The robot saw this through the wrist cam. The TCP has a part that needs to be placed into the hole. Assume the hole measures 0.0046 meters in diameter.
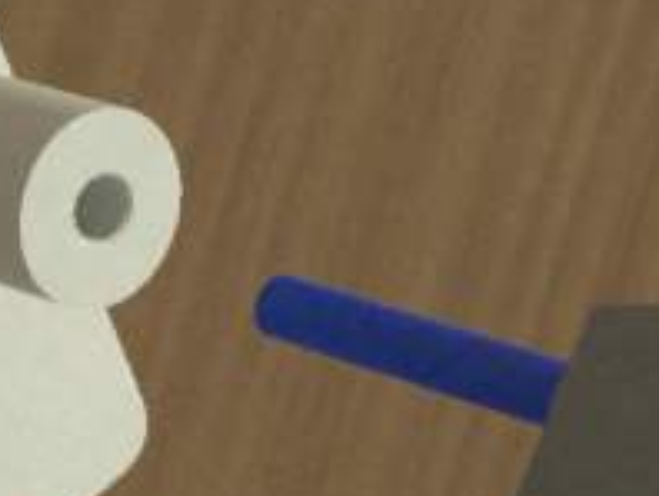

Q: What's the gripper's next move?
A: Move the part 3 mm up in the image and 6 mm closer to the camera. Then slide it straight in.
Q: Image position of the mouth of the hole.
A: [103, 209]
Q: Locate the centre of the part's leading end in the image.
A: [277, 305]
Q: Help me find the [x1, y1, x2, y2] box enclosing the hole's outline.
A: [77, 176, 129, 242]
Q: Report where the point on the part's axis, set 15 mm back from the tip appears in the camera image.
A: [452, 361]
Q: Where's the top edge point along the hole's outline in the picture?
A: [114, 177]
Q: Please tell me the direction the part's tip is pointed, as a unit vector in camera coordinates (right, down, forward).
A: [-0.85, -0.25, 0.46]
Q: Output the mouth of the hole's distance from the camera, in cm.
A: 14.7 cm
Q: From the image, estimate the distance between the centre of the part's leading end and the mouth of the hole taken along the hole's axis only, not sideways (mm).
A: 12
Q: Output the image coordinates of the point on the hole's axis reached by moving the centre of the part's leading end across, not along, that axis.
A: [233, 249]
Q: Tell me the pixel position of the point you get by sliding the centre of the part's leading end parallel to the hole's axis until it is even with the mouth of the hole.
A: [150, 265]
